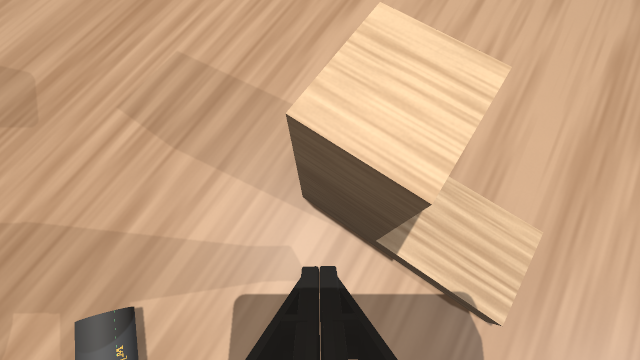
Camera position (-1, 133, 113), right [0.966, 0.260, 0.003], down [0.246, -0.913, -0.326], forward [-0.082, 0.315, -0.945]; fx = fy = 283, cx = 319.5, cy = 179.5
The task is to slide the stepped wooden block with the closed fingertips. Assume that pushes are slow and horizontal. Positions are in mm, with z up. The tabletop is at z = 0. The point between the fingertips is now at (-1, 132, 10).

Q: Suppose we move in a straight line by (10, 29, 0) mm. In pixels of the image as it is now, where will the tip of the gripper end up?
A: (364, 207)

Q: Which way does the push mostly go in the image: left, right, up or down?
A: up

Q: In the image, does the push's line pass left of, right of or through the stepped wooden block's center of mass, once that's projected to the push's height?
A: Through it

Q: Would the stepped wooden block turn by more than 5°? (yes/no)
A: no

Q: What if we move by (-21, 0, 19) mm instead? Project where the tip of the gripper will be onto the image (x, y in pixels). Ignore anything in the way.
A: (249, 260)
